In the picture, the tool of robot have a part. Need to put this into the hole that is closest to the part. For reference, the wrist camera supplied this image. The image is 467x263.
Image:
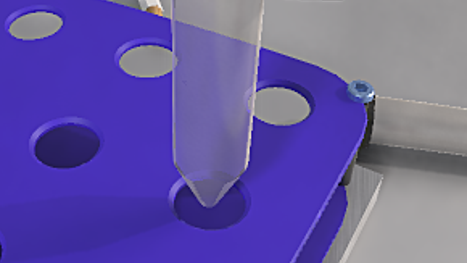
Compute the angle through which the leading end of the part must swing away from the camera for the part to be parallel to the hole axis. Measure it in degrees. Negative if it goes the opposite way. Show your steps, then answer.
If it were straight, the part would be seen about 43° from end-on
It's seen about 40° from end-on
Its back end leans 43 - 40 = 3° towards the camera, so its leading end points away from the camera
Final answer: -3

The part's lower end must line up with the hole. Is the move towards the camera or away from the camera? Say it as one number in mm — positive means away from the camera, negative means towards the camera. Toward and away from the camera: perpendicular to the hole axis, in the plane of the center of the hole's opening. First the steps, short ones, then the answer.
Leading end at (208, 200), hole at (209, 199)
Gap along the axis ≈ 1.2 mm
Pushed straight in, it lands at (208, 204)
Its miss has a component of 5.1 px towards the camera
Scale that way ≈ 3.65 px/mm
Offset = 5.1 / 3.65 = 1.4 mm
Final answer: 1.4

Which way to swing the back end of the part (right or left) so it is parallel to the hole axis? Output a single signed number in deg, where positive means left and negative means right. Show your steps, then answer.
Leading end at (208, 200)
30 mm back along its center line: (214, 88)
If it were straight, that would be at (213, 82)
The difference has a component of 1.0 px right
At about 5.83 px/mm, that's 1.0 / 5.83 = 0.2 mm
Its back end leans asin(0.2 / 30) = 0° that way
Final answer: 0
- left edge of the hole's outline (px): (173, 197)
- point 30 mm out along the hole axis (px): (214, 82)
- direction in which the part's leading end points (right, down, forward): [0.02, 0.60, 0.80]
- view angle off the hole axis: 43 deg
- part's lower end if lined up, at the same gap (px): (210, 195)
